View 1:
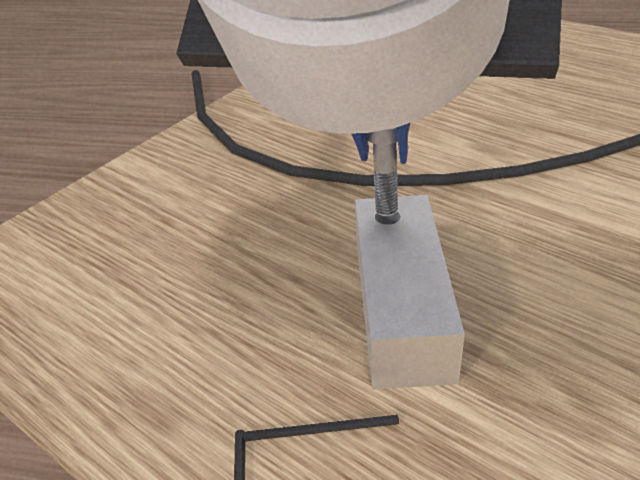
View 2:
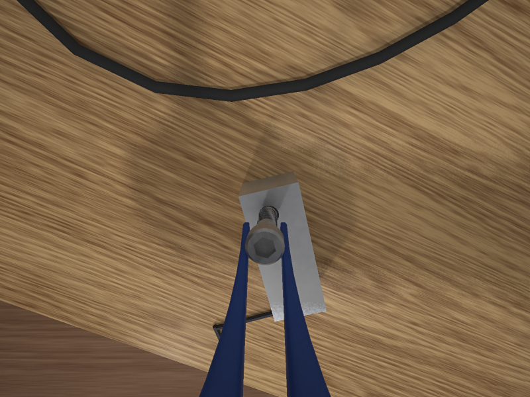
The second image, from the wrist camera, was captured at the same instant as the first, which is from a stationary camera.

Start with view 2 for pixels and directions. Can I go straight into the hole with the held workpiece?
Not yet. Tilt the held workpiece's tail end 2° to the right and 4° further from the camera, pivoting on its tip. Move the held workpiece 0.9 mm further from the camera. Then push it straight in.
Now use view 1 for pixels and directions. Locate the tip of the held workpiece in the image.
(386, 210)
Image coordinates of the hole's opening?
(387, 216)
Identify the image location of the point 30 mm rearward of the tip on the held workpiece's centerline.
(384, 132)
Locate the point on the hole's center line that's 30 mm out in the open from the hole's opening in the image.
(387, 142)
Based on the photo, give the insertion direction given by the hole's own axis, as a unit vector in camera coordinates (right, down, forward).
[0.06, 0.77, 0.64]
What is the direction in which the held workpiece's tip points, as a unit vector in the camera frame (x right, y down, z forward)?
[0.09, 0.81, 0.58]
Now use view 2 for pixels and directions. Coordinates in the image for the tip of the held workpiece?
(267, 215)
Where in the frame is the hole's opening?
(268, 215)
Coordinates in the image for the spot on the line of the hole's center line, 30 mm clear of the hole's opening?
(270, 247)
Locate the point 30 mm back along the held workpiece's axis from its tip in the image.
(265, 242)
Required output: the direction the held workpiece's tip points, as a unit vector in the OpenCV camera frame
[0.04, -0.24, 0.97]
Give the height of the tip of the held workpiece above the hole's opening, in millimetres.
2.1 mm
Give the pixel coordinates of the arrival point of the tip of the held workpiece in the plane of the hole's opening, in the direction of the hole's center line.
(267, 213)
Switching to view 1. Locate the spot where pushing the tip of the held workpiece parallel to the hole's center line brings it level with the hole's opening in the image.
(386, 215)
